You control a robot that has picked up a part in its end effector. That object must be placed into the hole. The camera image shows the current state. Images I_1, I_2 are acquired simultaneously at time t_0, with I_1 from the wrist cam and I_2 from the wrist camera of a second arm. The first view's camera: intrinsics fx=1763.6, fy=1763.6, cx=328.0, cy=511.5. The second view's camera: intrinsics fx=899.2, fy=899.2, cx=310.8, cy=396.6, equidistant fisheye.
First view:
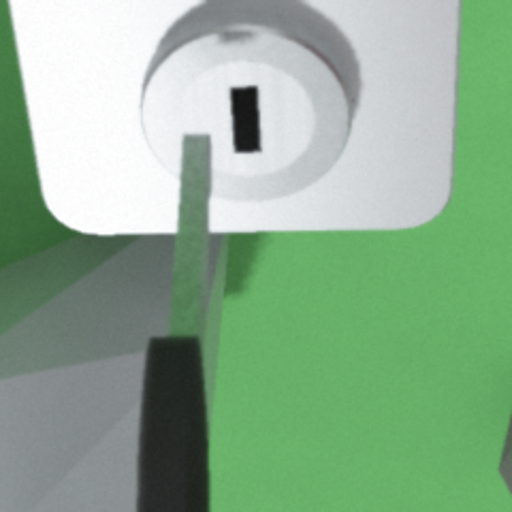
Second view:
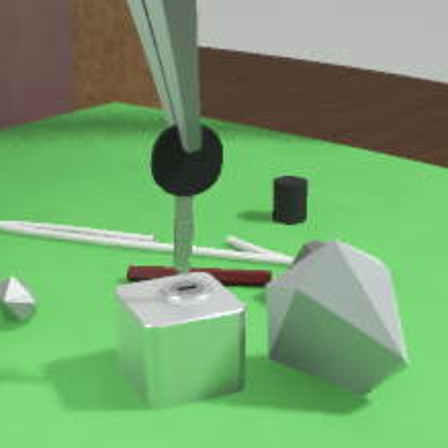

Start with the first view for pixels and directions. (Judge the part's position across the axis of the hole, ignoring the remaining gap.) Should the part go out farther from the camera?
Yes

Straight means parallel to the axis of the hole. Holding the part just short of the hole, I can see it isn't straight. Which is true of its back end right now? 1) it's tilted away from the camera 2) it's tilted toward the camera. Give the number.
1

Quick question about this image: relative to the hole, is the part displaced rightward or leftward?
It's displaced leftward.

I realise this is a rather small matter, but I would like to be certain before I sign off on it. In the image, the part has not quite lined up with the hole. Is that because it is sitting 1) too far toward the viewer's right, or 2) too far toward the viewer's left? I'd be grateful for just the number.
2

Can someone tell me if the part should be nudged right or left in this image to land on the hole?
It should be nudged right.
